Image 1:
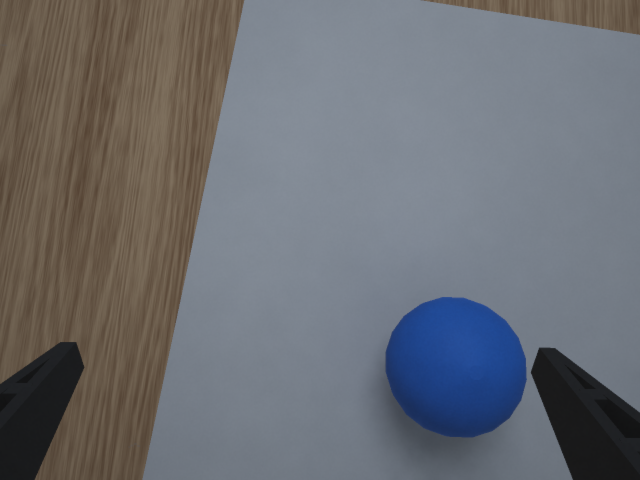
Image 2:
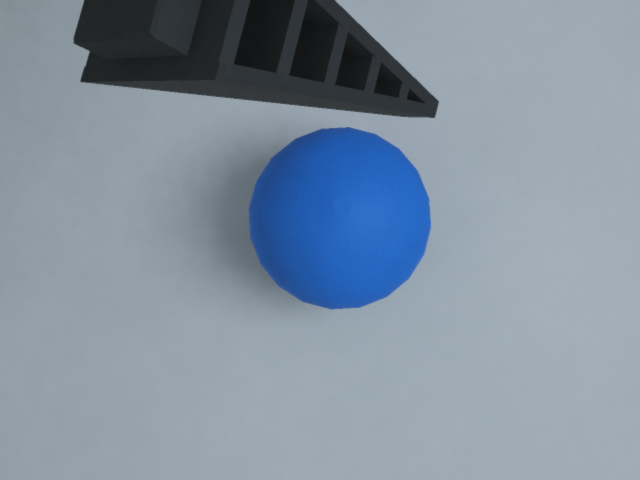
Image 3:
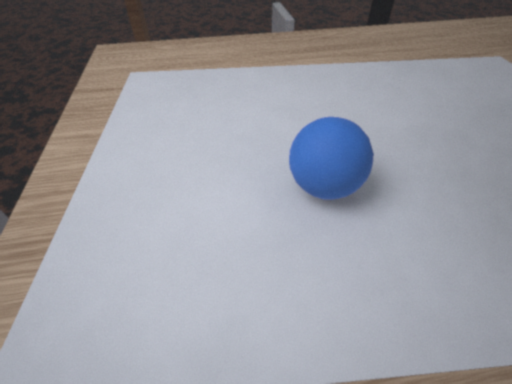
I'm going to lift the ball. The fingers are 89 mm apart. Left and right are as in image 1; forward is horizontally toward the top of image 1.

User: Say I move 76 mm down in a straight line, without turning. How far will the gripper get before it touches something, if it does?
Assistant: About 70 mm
